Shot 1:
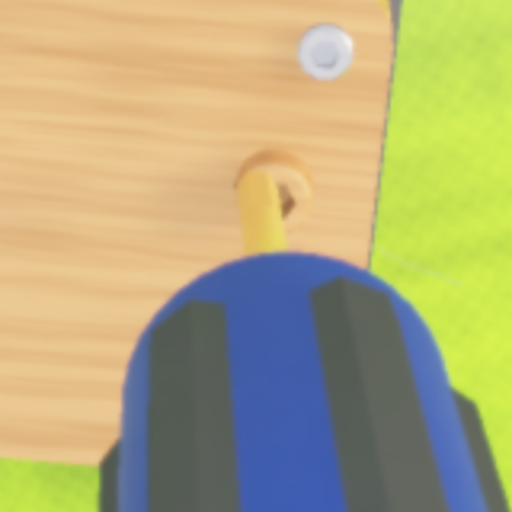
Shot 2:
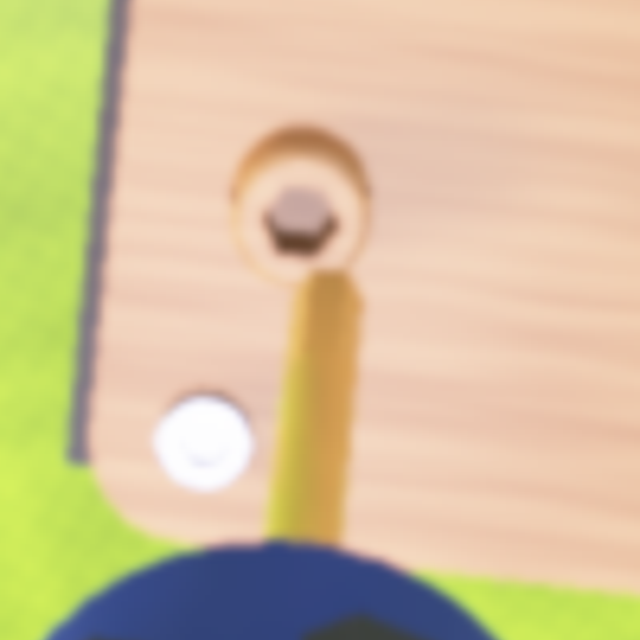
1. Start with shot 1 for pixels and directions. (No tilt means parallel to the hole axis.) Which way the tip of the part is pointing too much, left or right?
It points too much to the left.

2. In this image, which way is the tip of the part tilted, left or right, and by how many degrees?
Left, 3 degrees

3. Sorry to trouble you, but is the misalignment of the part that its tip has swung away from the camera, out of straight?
Yes

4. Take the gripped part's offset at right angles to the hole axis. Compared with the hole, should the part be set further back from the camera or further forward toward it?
Further back

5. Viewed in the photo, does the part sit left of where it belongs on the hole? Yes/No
Yes

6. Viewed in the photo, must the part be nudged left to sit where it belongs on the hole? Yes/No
No
